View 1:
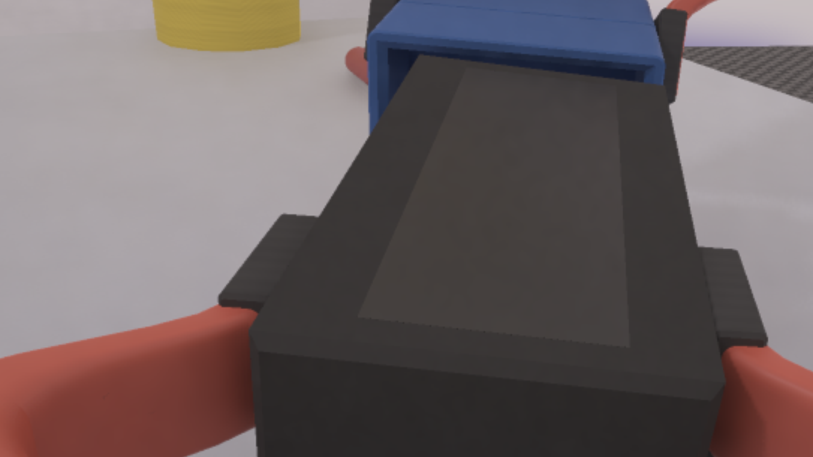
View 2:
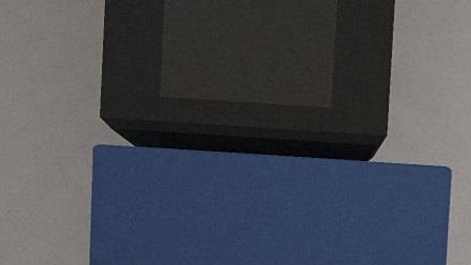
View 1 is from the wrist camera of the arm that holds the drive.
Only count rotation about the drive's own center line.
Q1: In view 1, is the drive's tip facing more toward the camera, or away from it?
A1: away
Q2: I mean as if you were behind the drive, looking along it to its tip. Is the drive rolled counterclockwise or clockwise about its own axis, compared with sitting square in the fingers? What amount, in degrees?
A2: 2° clockwise
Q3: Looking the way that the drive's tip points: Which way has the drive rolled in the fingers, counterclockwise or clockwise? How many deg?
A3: 2° clockwise
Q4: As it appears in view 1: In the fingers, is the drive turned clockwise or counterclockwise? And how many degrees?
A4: 2° clockwise
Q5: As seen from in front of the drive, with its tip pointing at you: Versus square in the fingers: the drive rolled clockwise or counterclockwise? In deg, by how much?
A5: 2° counterclockwise
